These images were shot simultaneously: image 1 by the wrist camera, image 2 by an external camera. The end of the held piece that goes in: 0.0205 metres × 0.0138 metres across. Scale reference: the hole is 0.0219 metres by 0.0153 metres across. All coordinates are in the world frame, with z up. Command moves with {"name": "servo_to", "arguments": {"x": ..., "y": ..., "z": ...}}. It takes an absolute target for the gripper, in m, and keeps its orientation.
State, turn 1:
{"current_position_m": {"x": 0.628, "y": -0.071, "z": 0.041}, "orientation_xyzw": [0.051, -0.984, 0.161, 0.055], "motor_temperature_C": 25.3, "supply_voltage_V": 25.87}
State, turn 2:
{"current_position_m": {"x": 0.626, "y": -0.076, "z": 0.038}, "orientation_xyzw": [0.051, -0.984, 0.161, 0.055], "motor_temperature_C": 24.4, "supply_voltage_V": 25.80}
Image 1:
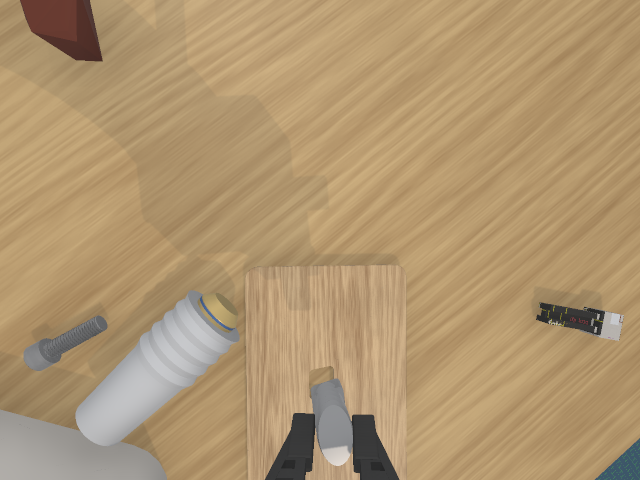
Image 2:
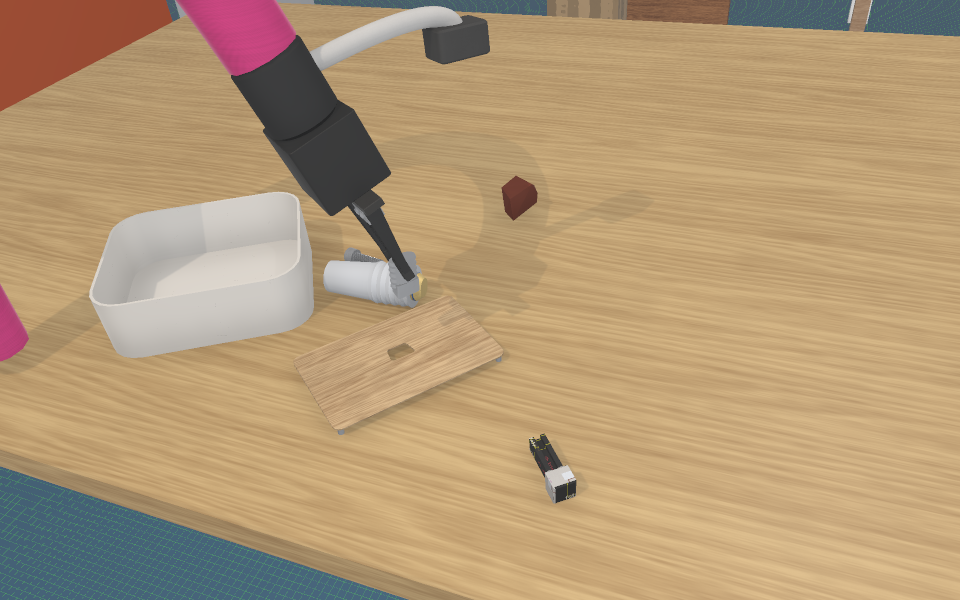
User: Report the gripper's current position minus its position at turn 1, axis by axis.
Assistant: {"x": -0.002, "y": -0.005, "z": -0.003}
